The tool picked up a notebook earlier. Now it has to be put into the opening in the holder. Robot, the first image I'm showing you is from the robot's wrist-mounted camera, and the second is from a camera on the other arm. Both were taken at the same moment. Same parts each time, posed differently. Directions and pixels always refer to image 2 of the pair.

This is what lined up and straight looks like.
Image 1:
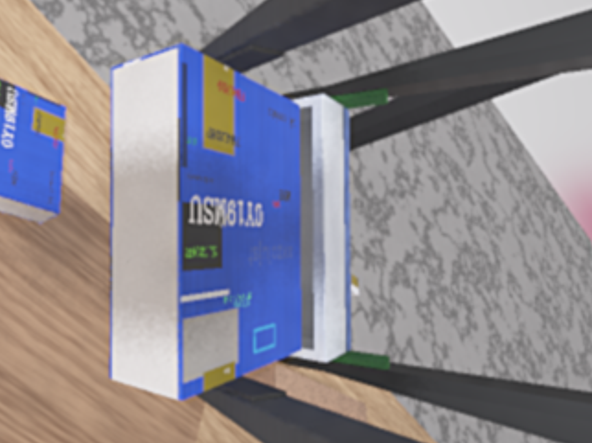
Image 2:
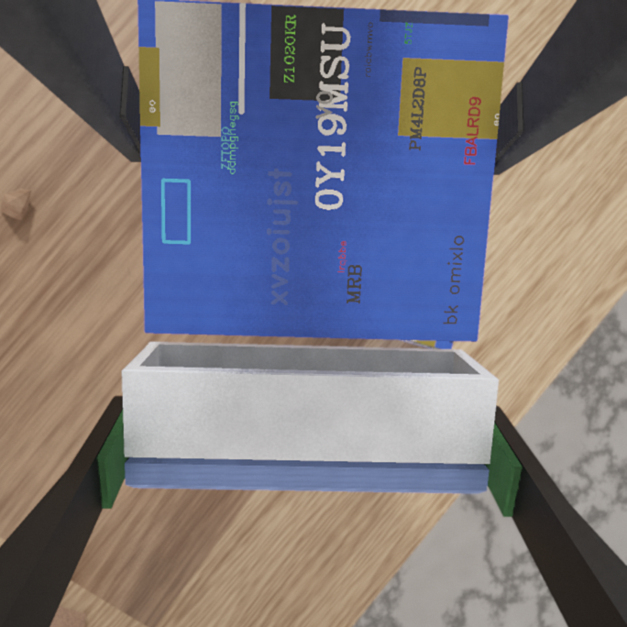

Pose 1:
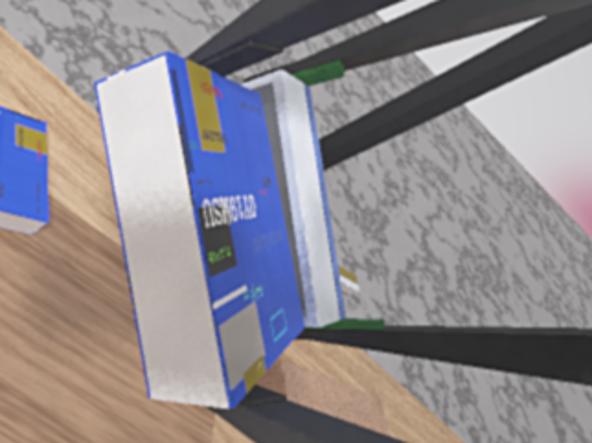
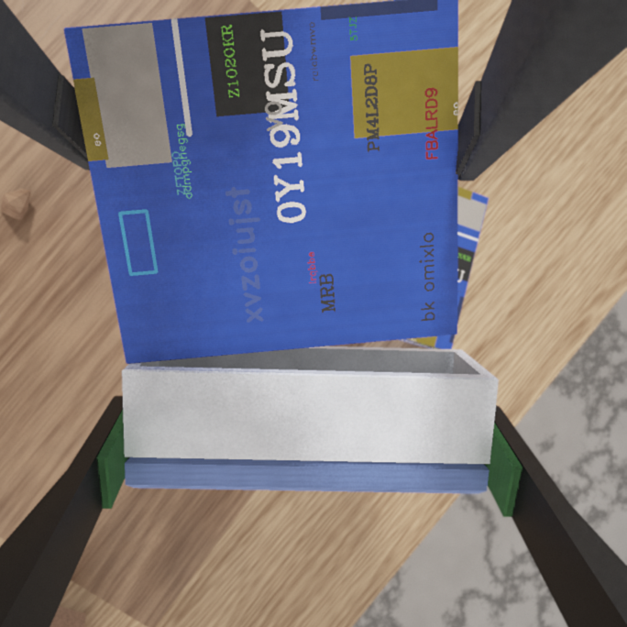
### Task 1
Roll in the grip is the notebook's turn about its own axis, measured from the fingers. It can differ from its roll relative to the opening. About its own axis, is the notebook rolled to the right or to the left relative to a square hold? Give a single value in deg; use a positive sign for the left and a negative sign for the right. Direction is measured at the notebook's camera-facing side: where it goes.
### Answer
-8
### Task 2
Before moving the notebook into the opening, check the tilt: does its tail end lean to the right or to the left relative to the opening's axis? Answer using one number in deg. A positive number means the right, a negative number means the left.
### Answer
-6
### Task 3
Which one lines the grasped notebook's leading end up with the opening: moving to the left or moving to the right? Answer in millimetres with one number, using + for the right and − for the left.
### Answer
+5.4
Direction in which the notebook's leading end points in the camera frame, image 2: [0.08, 0.95, 0.31]
